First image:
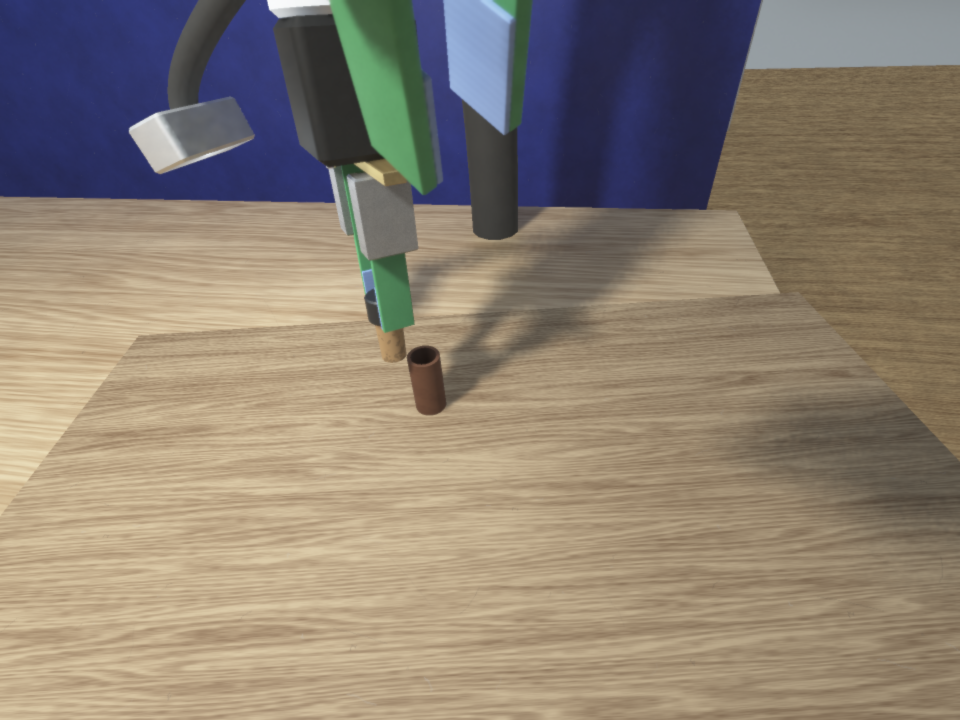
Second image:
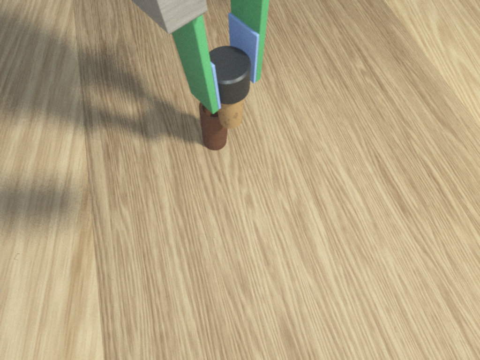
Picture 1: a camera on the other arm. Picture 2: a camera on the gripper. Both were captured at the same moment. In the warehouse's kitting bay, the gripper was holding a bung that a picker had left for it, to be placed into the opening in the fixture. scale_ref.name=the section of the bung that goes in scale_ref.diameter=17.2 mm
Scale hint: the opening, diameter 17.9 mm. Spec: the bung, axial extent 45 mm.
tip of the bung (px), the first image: (394, 355)
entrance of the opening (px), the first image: (423, 356)
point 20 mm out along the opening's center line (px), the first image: (419, 332)
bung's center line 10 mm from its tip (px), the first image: (392, 343)
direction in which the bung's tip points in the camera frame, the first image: [0.04, 0.82, 0.56]
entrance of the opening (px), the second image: (214, 107)
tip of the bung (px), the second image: (230, 118)
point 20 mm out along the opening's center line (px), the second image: (214, 86)
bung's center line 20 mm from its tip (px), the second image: (229, 98)
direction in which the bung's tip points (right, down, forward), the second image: [0.01, 0.32, 0.95]
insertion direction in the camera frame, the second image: [-0.11, 0.34, 0.94]
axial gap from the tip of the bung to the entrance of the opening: 8 mm
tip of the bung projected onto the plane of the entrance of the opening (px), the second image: (230, 125)
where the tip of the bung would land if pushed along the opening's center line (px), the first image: (396, 364)
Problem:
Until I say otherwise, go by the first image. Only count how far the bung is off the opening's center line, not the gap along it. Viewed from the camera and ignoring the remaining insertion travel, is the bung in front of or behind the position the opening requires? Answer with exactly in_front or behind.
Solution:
in_front
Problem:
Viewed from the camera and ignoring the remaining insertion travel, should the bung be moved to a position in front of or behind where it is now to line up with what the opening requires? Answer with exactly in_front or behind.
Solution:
behind
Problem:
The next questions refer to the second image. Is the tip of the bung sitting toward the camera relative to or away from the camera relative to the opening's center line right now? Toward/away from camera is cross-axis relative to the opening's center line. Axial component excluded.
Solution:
toward
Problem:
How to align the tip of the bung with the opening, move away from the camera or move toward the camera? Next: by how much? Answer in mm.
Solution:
away, 15 mm
